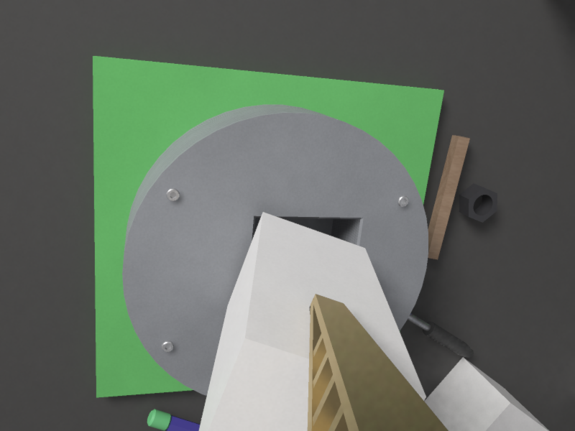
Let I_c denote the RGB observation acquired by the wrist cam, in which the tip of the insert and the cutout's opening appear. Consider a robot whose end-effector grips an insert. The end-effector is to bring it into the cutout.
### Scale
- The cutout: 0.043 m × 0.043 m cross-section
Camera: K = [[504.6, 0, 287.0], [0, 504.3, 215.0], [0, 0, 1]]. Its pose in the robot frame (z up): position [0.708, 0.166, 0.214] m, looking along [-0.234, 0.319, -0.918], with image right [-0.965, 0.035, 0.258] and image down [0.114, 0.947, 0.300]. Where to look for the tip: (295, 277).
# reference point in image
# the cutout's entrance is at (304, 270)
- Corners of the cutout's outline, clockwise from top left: (255, 218), (361, 219), (347, 316), (247, 320)
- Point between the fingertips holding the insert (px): (294, 377)
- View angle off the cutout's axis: 29°
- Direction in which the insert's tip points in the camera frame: [0.00, -0.30, 0.95]
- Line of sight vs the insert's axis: 25°
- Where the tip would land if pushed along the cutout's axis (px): (289, 269)
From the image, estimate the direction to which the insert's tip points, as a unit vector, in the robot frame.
[-0.25, 0.02, -0.97]
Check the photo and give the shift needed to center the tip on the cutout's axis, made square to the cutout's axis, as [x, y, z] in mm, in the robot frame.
[-5.9, 1.4, 0.0]
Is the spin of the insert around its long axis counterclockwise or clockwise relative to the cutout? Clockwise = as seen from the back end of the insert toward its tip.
Clockwise
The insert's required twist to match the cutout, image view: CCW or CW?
CCW
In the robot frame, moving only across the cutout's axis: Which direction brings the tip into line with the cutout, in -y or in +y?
+y
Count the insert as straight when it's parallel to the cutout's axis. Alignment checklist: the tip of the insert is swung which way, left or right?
right
